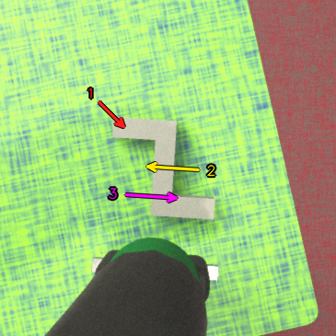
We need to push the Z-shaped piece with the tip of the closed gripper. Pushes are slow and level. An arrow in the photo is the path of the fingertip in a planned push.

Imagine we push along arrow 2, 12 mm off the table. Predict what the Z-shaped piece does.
It slides along with almost no turn.
